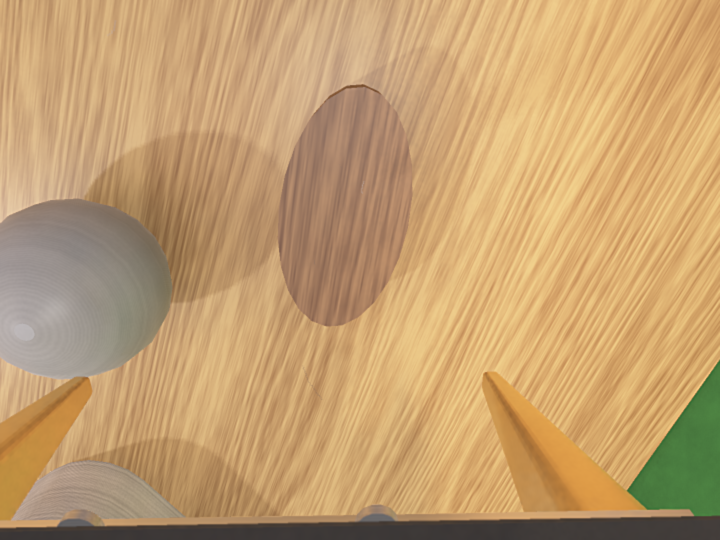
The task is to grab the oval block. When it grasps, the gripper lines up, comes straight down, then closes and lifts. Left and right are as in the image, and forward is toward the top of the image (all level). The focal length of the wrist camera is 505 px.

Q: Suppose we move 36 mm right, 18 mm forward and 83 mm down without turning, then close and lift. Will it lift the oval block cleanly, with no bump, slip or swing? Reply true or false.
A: false
